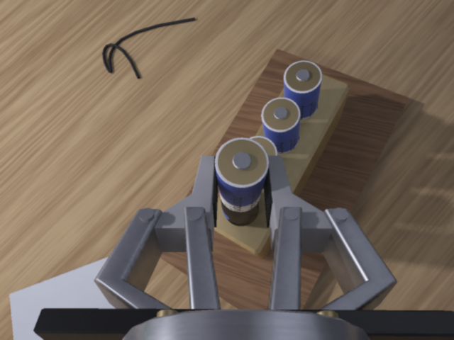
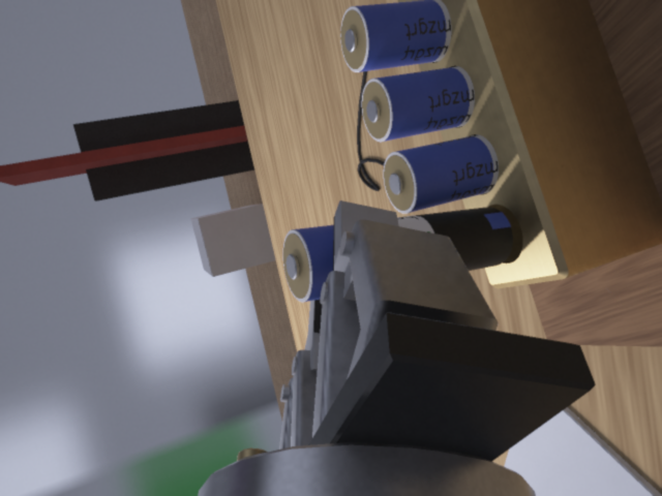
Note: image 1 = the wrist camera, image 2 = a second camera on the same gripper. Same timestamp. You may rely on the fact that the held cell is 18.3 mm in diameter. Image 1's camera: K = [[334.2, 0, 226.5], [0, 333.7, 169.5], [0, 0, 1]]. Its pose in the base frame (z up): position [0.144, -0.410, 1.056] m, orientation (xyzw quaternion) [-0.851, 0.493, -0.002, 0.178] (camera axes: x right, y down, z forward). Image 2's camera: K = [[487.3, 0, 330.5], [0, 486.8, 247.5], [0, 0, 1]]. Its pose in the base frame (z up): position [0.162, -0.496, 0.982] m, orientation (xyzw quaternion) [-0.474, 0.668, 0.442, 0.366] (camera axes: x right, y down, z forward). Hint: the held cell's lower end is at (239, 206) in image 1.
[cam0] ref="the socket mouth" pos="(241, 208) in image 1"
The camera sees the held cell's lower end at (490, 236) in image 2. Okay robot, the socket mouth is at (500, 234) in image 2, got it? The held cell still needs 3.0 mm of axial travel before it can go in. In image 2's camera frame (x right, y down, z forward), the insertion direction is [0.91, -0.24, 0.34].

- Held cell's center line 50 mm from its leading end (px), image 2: (348, 258)
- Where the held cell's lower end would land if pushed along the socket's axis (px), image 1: (240, 207)
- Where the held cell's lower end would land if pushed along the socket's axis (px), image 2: (498, 234)
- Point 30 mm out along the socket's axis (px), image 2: (417, 258)
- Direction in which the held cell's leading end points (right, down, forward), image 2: [0.89, -0.12, 0.44]

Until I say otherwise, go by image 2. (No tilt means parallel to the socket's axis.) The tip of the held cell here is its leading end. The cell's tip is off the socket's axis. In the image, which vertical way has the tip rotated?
Down

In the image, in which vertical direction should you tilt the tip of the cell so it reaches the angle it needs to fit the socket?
Up
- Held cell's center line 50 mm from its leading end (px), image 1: (241, 175)

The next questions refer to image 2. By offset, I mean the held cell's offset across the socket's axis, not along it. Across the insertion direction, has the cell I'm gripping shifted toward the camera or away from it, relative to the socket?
It has shifted away from the camera.

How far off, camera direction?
0.8 mm too far from the camera.

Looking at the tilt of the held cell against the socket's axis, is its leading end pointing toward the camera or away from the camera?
Away

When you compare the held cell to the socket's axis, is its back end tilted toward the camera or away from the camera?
Toward

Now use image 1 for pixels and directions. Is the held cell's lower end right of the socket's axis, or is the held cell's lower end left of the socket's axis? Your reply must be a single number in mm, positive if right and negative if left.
-0.6
